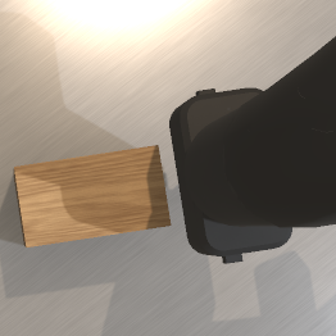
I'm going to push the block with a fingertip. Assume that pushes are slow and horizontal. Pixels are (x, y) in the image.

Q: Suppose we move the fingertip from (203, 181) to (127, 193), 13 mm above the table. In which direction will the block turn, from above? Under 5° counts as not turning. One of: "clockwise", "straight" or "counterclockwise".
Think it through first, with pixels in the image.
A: In the image, it goes mostly left.
The center of mass is at (87, 198).
The push's line passes through the center of mass.
Pushing left, through the center of mass, slides it with almost no turn.
Answer: straight
